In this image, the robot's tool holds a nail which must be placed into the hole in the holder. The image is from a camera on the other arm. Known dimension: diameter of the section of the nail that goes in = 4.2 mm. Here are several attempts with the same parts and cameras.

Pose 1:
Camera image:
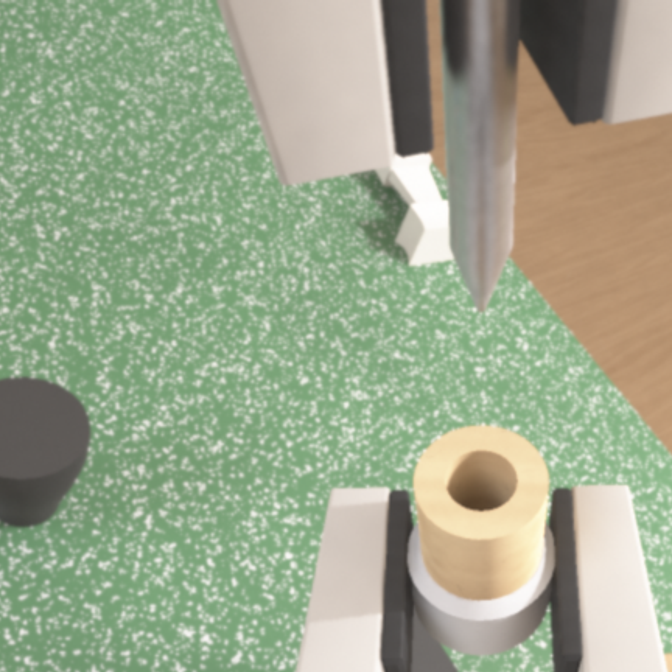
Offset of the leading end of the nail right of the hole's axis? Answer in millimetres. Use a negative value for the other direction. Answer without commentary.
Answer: 0

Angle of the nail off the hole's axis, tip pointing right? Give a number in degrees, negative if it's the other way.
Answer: 0

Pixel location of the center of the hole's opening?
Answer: (481, 480)

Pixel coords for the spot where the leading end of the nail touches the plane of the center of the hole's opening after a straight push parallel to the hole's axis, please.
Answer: (481, 480)

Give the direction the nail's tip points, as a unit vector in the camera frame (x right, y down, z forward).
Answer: [-0.04, 0.57, 0.82]

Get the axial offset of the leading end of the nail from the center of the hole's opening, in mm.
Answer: 23

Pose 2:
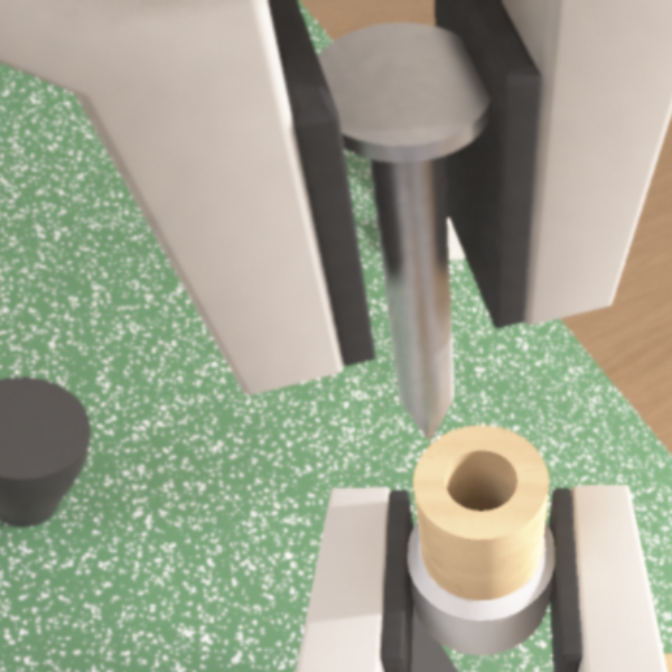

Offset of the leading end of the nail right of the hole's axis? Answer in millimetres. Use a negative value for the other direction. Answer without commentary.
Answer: -4

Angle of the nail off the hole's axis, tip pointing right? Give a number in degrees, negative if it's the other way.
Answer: 0

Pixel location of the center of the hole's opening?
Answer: (481, 480)

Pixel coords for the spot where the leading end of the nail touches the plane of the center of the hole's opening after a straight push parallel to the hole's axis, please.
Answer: (435, 503)

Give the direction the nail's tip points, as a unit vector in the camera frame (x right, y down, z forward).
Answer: [-0.05, 0.51, 0.86]

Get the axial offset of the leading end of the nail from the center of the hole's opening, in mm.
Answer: 10

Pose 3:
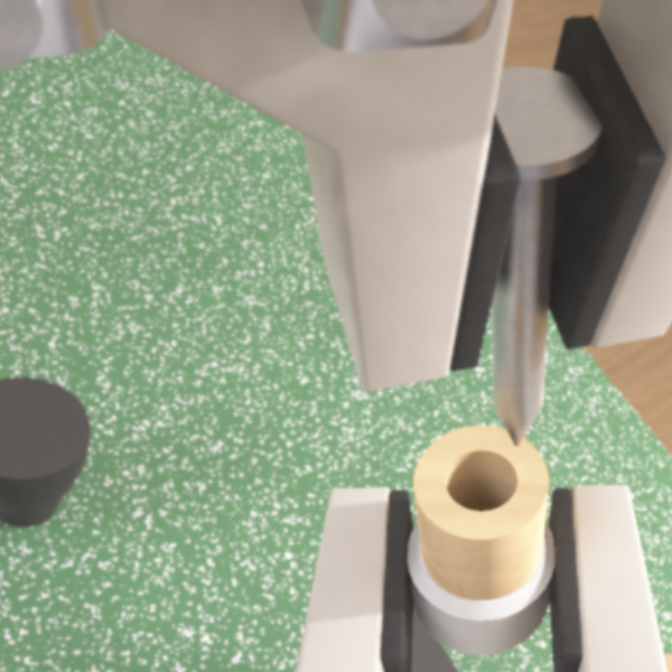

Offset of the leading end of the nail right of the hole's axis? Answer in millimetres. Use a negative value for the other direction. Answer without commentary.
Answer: 3

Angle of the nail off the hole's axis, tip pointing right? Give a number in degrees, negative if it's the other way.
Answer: 1

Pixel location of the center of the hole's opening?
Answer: (481, 480)

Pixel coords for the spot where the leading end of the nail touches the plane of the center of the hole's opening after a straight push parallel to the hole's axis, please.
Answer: (515, 472)

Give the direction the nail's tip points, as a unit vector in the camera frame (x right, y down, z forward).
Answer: [-0.03, 0.56, 0.83]

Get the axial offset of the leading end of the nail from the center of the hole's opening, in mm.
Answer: 5

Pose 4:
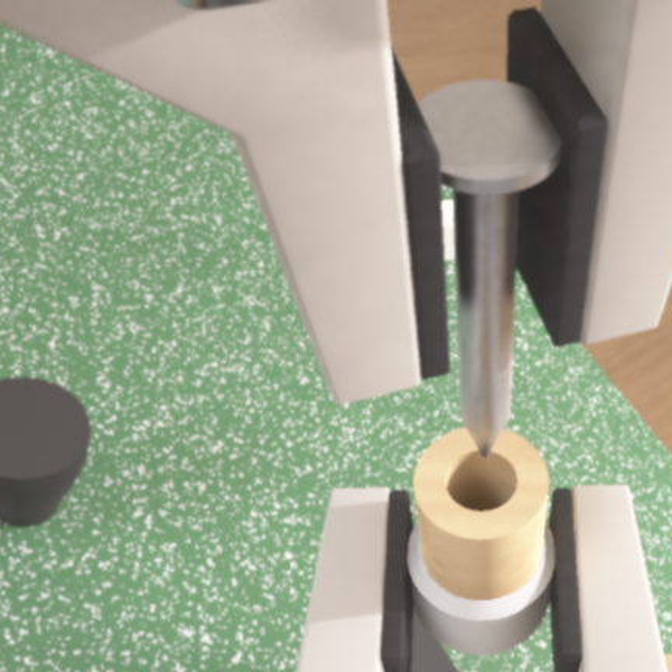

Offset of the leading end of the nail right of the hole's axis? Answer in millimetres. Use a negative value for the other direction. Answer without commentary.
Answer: 0

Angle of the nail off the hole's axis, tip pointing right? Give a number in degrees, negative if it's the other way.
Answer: 0

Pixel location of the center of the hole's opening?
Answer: (481, 480)

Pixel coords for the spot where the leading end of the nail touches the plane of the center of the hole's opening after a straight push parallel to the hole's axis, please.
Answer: (484, 480)

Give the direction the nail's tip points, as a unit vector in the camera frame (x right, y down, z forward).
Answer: [-0.04, 0.57, 0.82]

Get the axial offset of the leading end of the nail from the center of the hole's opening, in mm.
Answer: 4

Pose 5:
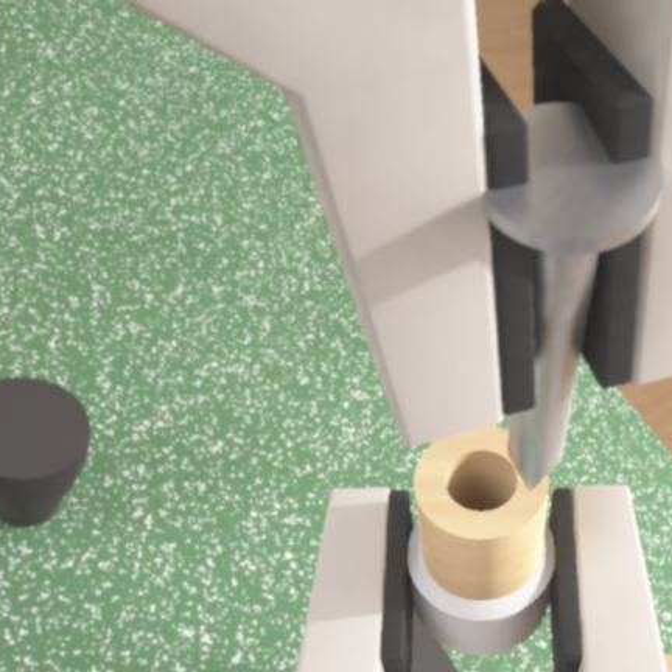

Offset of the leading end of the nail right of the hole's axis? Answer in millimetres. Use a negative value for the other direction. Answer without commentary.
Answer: 4

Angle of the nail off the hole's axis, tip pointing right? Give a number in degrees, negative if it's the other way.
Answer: -1

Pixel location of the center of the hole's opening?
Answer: (481, 480)

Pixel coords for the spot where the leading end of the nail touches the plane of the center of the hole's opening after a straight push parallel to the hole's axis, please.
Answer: (526, 541)

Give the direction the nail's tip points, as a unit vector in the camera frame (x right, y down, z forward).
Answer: [-0.06, 0.49, 0.87]

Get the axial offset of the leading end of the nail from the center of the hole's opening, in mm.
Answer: 9

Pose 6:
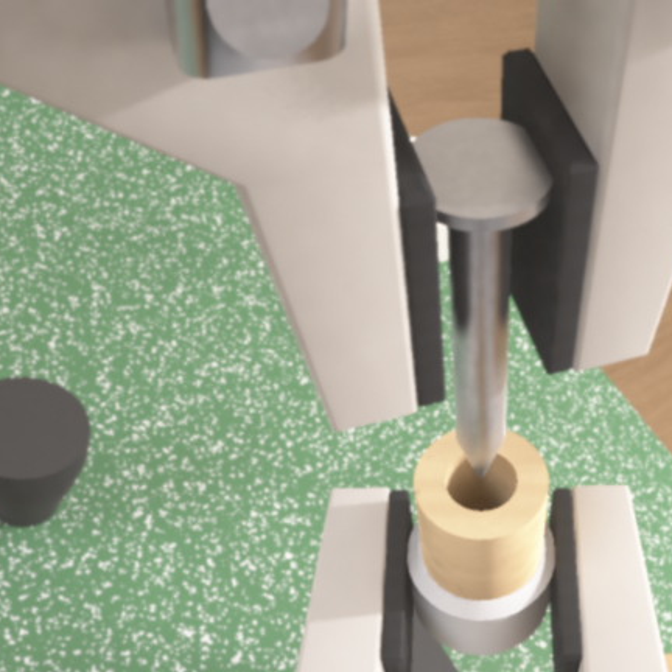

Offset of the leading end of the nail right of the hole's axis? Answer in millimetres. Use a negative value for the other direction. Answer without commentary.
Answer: 0

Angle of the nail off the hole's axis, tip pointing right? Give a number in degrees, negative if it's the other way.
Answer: 0

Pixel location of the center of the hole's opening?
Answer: (481, 480)

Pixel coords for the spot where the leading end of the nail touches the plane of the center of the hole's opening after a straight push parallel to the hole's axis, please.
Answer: (480, 486)

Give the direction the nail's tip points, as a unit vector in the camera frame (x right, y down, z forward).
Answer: [-0.04, 0.57, 0.82]

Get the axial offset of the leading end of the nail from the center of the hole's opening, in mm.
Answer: 2

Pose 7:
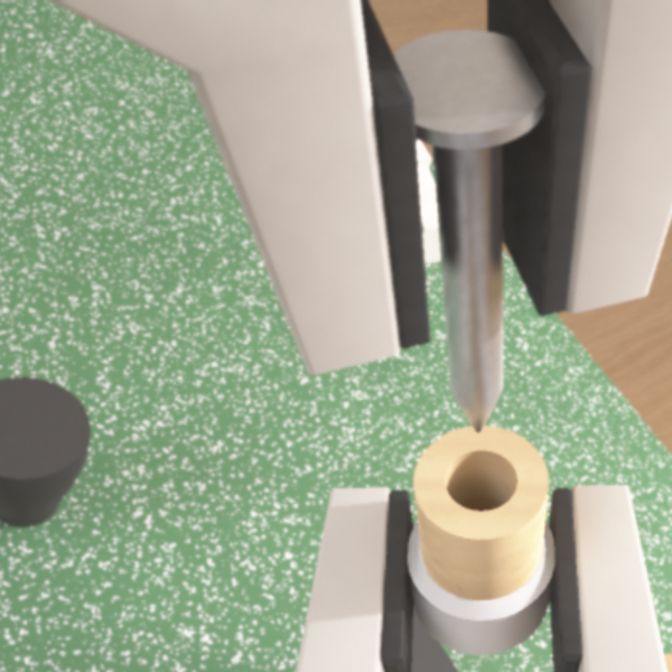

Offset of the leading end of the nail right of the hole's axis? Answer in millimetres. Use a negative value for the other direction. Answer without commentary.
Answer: 0

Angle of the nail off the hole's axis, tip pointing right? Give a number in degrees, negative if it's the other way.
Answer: 1

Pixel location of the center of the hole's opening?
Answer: (481, 480)

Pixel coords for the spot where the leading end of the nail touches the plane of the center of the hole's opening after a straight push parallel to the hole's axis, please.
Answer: (478, 478)

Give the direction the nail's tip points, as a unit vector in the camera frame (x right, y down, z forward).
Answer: [-0.02, 0.55, 0.83]

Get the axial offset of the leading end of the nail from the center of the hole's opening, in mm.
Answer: 8

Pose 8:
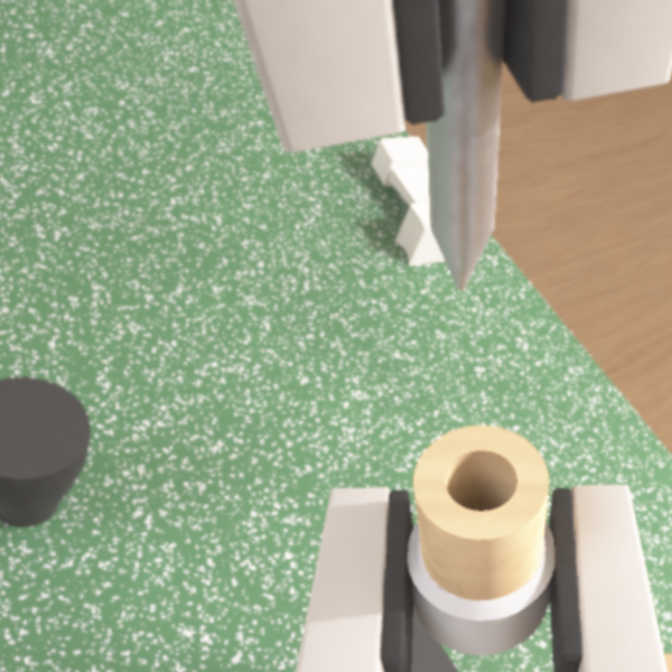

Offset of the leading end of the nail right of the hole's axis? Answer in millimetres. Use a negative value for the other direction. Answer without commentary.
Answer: -1

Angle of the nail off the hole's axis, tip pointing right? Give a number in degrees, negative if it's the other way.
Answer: -1

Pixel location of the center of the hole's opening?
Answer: (481, 480)

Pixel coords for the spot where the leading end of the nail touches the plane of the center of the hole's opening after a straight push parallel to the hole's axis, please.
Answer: (466, 478)

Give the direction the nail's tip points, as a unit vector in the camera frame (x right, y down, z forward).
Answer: [-0.07, 0.51, 0.86]

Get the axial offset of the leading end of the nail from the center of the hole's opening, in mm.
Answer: 25
